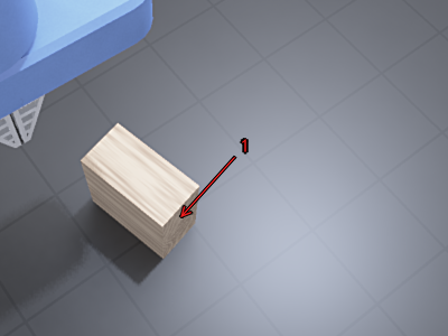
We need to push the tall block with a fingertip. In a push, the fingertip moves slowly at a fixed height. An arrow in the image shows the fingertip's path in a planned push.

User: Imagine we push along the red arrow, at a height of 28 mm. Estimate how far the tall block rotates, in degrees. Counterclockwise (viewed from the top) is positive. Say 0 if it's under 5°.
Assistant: -32
